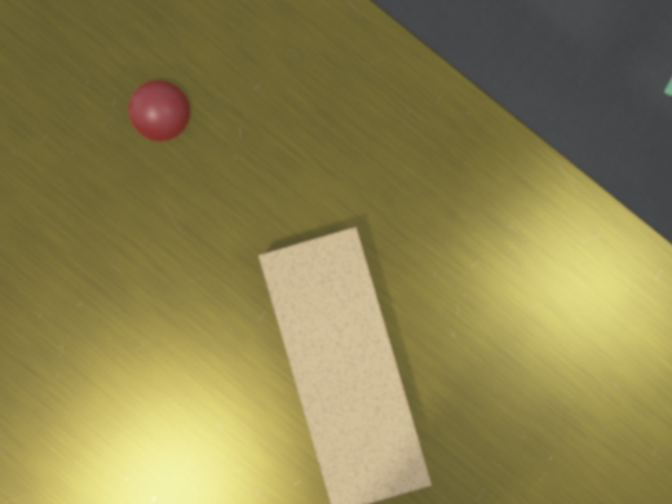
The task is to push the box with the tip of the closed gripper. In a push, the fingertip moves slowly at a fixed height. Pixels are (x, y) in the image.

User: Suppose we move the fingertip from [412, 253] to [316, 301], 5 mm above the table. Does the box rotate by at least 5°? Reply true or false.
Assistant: true
